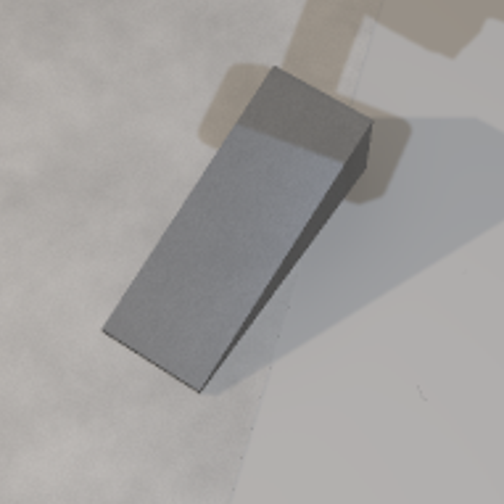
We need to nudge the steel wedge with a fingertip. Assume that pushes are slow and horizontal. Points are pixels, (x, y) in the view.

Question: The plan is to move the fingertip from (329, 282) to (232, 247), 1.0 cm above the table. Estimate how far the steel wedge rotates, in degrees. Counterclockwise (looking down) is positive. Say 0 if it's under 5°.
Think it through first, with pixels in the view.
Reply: In the view, it goes mostly left.
The center of mass is at (261, 202).
The push's line passes below the center of mass.
Pushing left, below the center of mass, turns it clockwise.
Answer: -28
